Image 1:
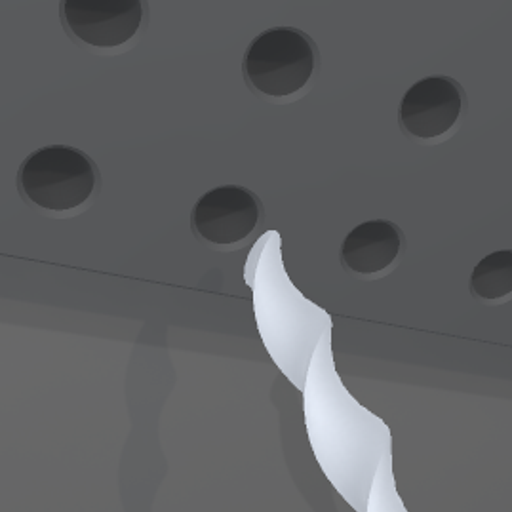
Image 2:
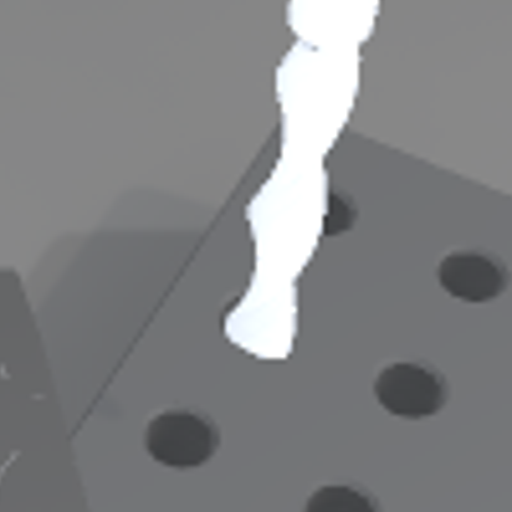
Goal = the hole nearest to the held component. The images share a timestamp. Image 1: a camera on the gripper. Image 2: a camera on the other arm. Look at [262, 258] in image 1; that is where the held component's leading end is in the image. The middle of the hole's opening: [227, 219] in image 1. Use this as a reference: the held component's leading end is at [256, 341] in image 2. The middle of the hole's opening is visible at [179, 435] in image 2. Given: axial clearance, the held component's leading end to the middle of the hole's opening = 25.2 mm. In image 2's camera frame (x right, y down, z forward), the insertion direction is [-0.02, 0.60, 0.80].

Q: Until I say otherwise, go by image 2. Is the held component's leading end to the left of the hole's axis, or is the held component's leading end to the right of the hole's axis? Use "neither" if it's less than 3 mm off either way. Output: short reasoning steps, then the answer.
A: Leading end at [256, 341], hole at [179, 435]
Gap along the axis ≈ 25.2 mm
Pushed straight in, it lands at [233, 439]
Its miss has a component of 53.7 px right
Scale that way ≈ 6.49 px/mm
Offset = 53.7 / 6.49 = 8.3 mm
=> Right

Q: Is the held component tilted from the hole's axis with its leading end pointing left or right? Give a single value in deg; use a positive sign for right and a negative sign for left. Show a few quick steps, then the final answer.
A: Leading end at [256, 341]
50 mm back along its center line: [312, 97]
If it were straight, that would be at [312, 97]
The difference has a component of 0.0 px left
At about 8.13 px/mm, that's 0.0 / 8.13 = 0.0 mm
Its tail end leans asin(0.0 / 50) = 0° that way
=> 0
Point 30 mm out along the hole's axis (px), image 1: [277, 322]
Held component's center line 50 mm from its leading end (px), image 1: [368, 475]
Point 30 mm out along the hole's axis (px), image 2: [202, 316]
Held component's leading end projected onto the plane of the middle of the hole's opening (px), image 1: [220, 173]

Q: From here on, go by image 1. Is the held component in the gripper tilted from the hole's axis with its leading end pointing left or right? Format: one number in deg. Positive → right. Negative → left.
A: 0
